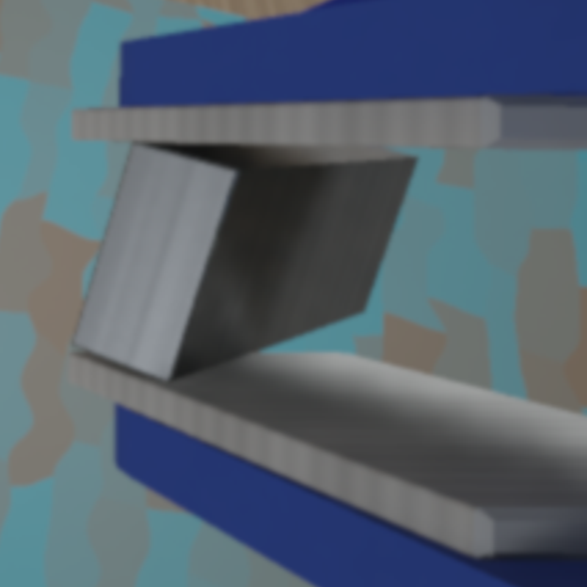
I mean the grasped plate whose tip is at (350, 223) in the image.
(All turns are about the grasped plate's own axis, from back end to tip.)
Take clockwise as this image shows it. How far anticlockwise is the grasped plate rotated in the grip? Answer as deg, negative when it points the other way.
-15.4
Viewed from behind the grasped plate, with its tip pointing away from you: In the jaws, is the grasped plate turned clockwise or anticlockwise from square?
clockwise
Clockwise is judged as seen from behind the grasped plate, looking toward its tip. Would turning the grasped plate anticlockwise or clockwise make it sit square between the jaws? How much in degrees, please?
anticlockwise, 15.4°
